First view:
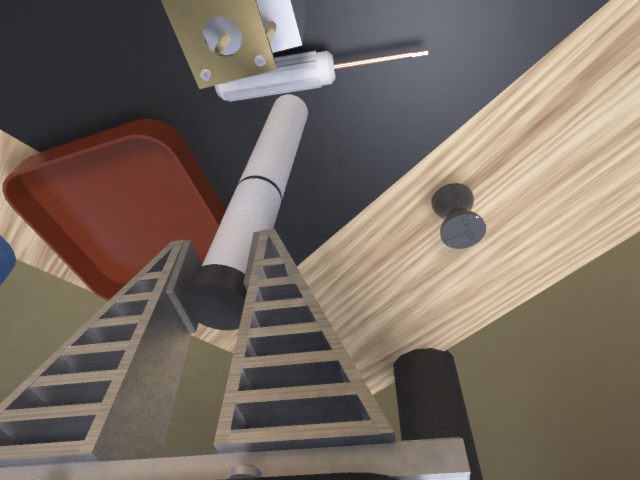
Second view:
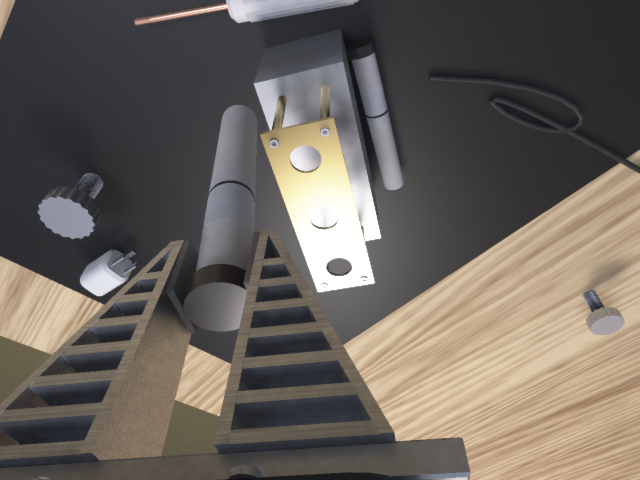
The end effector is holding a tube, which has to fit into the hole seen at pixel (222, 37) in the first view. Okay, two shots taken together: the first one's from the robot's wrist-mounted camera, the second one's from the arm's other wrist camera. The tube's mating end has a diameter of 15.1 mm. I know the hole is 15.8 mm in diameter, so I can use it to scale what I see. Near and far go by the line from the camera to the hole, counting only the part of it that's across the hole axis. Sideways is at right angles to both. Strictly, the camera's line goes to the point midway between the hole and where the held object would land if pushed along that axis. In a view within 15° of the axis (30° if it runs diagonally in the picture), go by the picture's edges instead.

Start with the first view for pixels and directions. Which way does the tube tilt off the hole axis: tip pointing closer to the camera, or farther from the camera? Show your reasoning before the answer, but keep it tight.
If it were straight, the tube would be seen about 25° from end-on
It's seen about 28° from end-on
Its tail end leans 28 - 25 = 3° farther from the camera, so its tip points closer to the camera
So: closer
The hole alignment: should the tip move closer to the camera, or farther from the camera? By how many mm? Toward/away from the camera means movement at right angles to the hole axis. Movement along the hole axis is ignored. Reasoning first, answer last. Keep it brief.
The first view: tip at (290, 110), hole at (222, 37)
The second view: tip at (239, 120), hole at (305, 159)
Let g be the gap along the axis, d the offset away from the first view's camera, and s the offset to the right in the first view
s ≈ 35.6 mm
In the first view it looks 8.6 mm out along the axis: 0.35 g + 0.91 d - 0.23 s = 8.6
In the second view it looks -14.4 mm out along the axis: 0.51 g - 0.82 d - 0.25 s = -14.4
Solving: g = 11.7 mm, d = 14.0 mm
So: 14.0 mm closer
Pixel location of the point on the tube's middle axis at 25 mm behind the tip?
(279, 139)
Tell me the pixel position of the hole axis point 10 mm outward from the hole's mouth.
(218, 45)
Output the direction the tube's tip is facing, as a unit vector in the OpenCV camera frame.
[0.12, -0.66, 0.74]
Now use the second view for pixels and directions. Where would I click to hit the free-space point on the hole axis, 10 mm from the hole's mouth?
(304, 170)
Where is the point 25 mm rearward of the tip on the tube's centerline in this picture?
(237, 147)
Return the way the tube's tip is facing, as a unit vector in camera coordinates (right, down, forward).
[-0.09, -0.63, 0.77]
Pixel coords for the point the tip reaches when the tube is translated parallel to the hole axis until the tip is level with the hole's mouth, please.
(243, 108)
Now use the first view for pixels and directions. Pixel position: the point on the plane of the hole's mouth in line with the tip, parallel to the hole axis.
(292, 98)
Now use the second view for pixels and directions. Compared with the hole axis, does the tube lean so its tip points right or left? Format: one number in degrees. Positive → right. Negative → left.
-6
